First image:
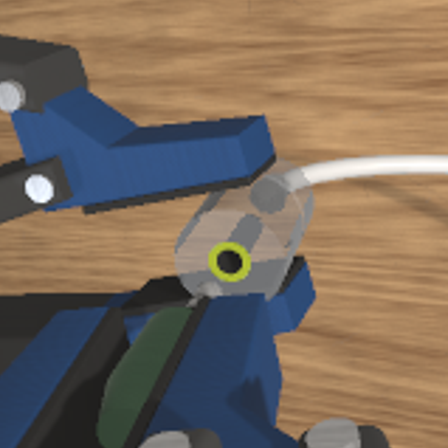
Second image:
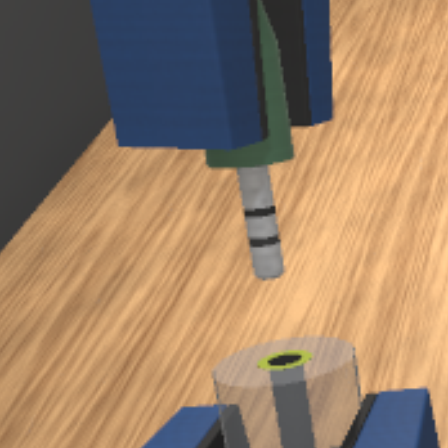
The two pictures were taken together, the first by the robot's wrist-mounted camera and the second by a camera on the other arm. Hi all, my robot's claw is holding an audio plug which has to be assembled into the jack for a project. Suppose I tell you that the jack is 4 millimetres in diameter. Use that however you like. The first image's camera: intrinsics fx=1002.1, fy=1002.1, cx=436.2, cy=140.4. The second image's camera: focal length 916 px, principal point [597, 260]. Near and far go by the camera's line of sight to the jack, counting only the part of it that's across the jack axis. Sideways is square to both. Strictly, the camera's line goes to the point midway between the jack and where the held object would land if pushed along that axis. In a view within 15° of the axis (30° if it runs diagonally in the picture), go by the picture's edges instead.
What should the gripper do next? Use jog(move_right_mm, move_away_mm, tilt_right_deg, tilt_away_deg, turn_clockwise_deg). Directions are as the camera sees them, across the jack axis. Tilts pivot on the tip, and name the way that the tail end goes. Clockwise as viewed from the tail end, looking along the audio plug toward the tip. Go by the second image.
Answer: jog(0.2, -0.1, 0, 0, 0)
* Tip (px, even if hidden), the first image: [210, 292]
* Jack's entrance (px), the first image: [229, 261]
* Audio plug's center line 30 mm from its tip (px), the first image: [138, 411]
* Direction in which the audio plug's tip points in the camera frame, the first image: [0.05, -0.30, 0.95]
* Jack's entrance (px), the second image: [285, 359]
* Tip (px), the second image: [270, 277]
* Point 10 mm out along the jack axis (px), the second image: [272, 282]
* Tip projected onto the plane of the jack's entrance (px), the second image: [283, 359]
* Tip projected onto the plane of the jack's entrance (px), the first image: [229, 260]
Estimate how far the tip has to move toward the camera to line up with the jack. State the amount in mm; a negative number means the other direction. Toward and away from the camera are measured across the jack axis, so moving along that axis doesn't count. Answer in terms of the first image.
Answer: -0.2
